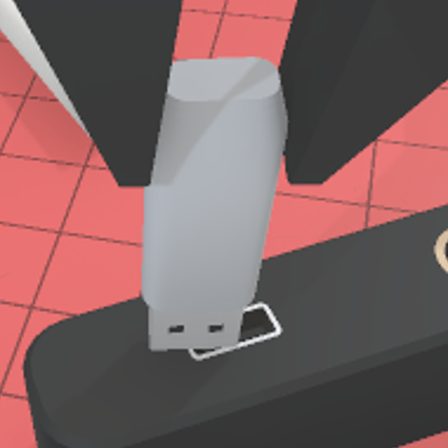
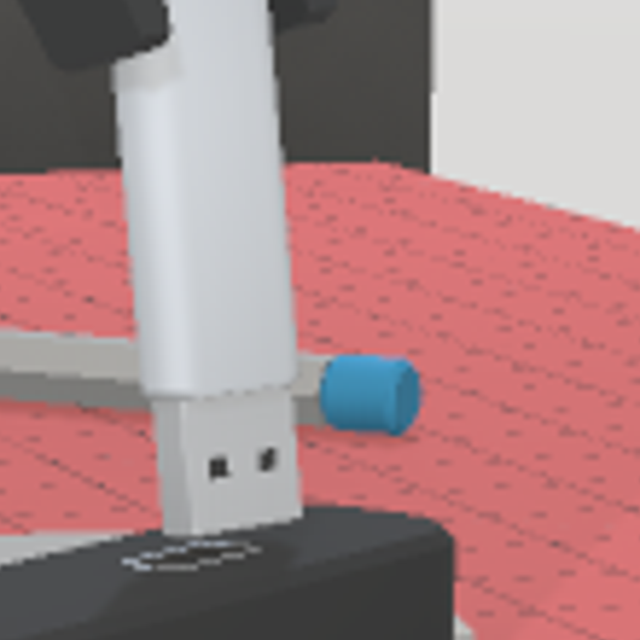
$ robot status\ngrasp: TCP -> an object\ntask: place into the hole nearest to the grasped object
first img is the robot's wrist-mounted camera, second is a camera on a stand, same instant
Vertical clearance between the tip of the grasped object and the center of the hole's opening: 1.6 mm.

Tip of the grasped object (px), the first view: (192, 335)
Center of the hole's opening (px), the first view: (230, 331)
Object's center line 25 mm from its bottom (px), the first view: (204, 230)
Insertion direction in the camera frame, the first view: [0.09, 0.68, 0.73]
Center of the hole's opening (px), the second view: (193, 555)
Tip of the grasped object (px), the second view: (233, 528)
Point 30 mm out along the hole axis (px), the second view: (194, 206)
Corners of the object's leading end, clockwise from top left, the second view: (162, 536), (273, 517), (304, 519), (192, 538)
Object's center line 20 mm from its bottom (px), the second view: (213, 297)
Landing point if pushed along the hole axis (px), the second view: (233, 546)
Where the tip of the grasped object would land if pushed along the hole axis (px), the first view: (192, 342)
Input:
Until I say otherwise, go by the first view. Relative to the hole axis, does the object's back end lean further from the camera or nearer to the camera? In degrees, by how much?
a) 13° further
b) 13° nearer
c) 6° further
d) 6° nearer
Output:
d
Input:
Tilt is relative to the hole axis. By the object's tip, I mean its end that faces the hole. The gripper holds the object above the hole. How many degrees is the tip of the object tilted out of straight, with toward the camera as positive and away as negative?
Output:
-6°
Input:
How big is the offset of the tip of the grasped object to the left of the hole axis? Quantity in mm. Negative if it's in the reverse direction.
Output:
5
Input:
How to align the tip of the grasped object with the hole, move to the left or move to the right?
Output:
Right
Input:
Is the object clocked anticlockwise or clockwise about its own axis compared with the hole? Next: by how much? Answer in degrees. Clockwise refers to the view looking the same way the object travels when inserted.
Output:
17° clockwise
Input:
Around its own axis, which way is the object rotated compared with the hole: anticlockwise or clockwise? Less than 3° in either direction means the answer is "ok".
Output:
Clockwise
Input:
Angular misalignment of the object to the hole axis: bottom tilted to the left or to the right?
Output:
Left
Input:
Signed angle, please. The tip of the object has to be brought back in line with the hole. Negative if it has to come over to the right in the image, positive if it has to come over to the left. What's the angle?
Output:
-3°
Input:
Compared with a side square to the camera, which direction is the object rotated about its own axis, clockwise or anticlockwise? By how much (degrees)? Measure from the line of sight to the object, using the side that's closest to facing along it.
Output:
10° anticlockwise
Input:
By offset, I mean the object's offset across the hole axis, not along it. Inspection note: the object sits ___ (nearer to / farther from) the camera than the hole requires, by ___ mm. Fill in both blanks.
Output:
Nearer to, 2 mm
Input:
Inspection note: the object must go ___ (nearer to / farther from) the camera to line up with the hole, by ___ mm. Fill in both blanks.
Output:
Farther from, 2 mm
